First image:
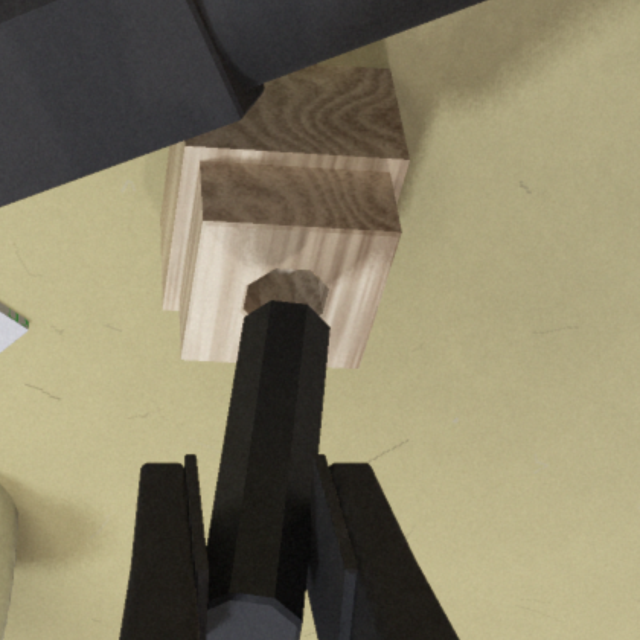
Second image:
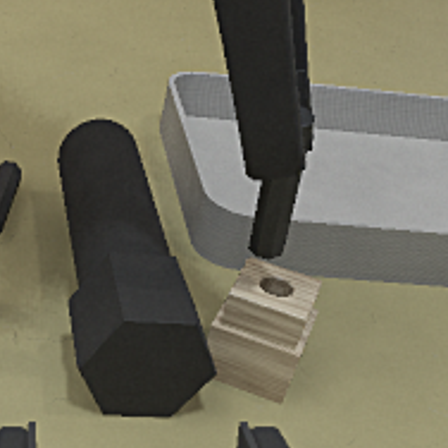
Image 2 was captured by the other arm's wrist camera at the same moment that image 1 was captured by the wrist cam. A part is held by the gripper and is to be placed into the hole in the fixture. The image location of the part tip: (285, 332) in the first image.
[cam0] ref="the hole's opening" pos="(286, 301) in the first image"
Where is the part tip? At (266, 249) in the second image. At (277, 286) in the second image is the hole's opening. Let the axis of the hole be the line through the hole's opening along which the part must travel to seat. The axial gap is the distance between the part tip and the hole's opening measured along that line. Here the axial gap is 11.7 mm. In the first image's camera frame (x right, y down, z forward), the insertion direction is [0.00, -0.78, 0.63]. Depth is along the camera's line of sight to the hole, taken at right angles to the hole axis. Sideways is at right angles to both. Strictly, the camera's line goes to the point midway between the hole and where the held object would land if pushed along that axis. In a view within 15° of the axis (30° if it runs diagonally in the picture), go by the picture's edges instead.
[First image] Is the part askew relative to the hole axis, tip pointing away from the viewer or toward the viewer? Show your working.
Tip at (285, 332)
30 mm back along its center line: (260, 528)
If it were straight, that would be at (308, 546)
The difference has a component of 18.0 px toward the viewer
At about 5.81 px/mm, that's 18.0 / 5.81 = 3.1 mm
Its tail end leans asin(3.1 / 30) = 6° that way, so its tip points away from the viewer
Answer: Away
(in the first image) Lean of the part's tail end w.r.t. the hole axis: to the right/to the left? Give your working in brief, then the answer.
Tip at (285, 332)
30 mm back along its center line: (260, 528)
If it were straight, that would be at (308, 546)
The difference has a component of 45.6 px to the left
At about 10.07 px/mm, that's 45.6 / 10.07 = 4.5 mm
Its tail end leans asin(4.5 / 30) = 9° that way, so its tip points to the right
Answer: Left
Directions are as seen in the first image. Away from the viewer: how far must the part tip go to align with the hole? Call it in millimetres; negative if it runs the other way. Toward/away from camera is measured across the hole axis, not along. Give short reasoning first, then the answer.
The first image: tip at (285, 332), hole at (286, 301)
The second image: tip at (266, 249), hole at (277, 286)
Let g be the gap along the axis, d the offset away from the first image's camera, and s the offset to the right in the first image
s ≈ -0.4 mm
In the first image it looks 3.5 mm out along the axis: 0.7 g + 0.71 d = 3.5
In the second image it looks -6.4 mm across the axis (right is positive): 0.98 d - 0.18 s = -6.4
Solving: g = 11.7 mm, d = -6.6 mm
Answer: 6.6
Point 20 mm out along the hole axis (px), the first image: (299, 423)
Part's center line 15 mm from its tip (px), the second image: (275, 206)
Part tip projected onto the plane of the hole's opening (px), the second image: (255, 282)
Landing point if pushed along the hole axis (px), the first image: (278, 263)
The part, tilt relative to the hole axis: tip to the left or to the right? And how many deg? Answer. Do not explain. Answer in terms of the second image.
4° right
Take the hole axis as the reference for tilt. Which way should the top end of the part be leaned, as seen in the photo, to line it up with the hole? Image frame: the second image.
Right
